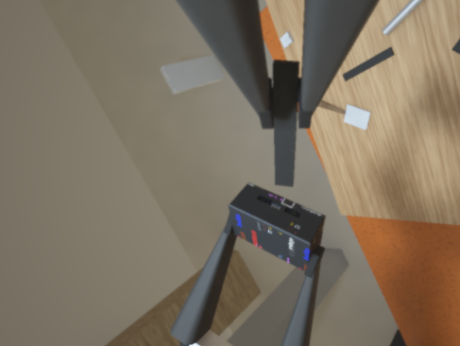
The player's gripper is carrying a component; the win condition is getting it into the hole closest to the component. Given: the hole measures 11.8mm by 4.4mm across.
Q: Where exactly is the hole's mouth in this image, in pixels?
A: (292, 212)
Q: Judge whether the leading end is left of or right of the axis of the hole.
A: left
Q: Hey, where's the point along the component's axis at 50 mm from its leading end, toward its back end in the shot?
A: (285, 120)
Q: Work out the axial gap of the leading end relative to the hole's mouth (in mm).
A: 26 mm
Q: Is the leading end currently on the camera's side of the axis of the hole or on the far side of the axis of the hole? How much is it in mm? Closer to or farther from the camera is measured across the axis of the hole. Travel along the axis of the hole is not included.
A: far side, 3 mm
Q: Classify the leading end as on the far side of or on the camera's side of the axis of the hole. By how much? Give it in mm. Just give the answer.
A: far side, 3 mm
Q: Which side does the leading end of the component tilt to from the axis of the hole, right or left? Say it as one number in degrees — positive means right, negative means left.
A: 0
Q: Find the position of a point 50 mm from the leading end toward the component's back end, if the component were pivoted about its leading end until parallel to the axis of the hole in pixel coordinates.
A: (284, 119)
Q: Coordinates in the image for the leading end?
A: (284, 184)
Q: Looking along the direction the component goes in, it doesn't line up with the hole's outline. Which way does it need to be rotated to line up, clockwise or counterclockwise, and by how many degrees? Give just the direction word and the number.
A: clockwise 21
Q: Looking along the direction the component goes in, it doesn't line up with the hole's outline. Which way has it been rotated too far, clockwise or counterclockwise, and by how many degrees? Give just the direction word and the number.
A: counterclockwise 21
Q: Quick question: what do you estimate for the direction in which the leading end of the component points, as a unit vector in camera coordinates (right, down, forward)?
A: [-0.02, 0.71, 0.70]
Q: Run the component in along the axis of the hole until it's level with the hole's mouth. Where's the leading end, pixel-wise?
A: (284, 208)
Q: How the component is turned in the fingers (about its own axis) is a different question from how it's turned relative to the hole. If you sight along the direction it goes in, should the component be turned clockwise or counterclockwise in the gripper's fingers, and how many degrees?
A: Counterclockwise, 8 degrees
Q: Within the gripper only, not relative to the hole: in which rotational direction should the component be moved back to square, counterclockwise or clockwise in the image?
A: Counterclockwise
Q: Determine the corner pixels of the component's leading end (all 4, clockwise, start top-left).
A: (276, 181), (293, 183), (292, 186), (275, 185)
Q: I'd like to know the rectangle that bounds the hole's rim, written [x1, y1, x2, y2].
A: [283, 206, 301, 218]
